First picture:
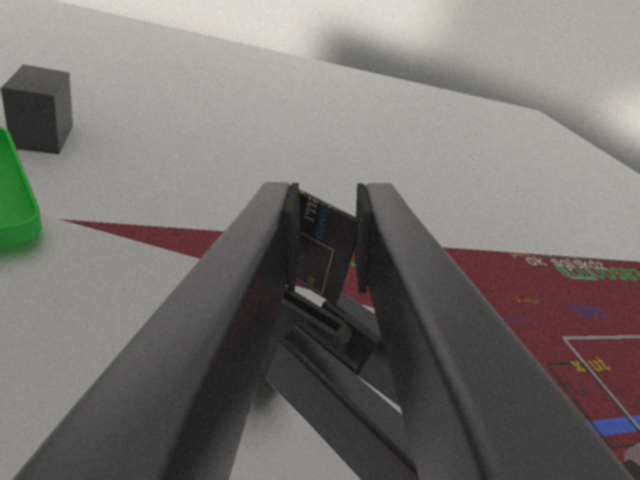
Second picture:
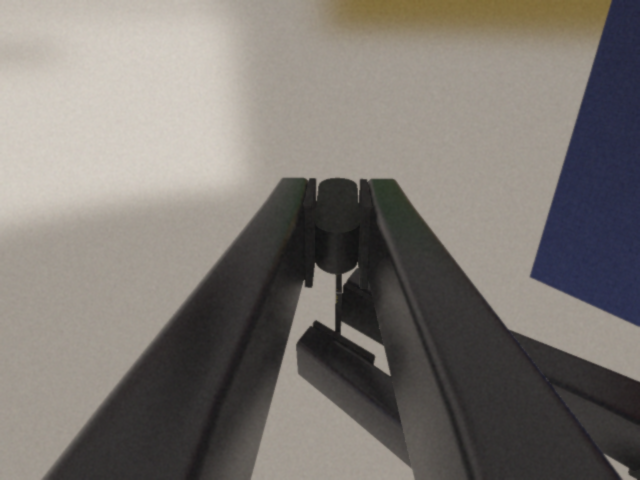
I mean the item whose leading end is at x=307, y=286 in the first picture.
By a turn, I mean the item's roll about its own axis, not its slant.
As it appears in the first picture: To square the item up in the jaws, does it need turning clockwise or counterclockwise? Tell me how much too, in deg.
Counterclockwise, 33°

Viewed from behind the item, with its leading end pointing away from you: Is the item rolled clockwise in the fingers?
Yes
